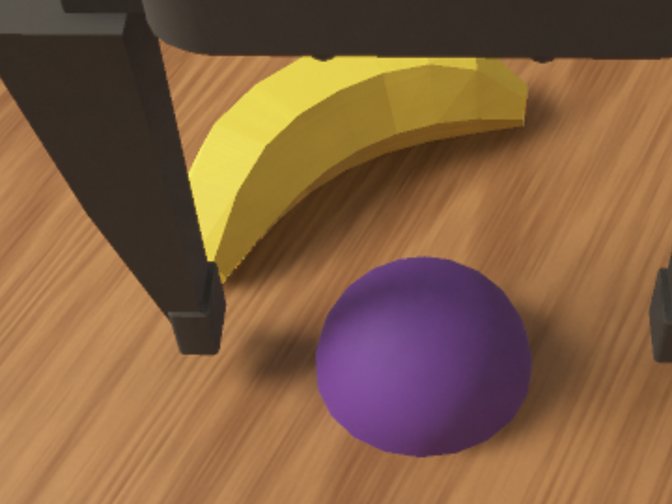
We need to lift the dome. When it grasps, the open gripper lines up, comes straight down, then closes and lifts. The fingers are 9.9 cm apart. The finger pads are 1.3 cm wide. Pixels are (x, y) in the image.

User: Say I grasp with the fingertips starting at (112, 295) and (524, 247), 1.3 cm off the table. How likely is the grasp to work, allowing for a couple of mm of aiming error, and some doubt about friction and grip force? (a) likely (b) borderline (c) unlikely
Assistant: c
